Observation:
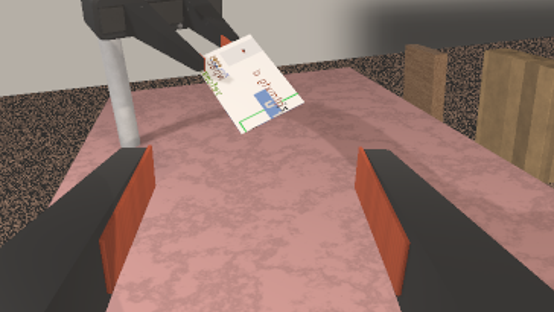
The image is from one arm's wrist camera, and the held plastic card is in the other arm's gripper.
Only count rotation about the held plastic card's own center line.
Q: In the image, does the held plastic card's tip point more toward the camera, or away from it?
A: toward
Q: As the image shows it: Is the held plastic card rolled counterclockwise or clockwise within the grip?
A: counterclockwise
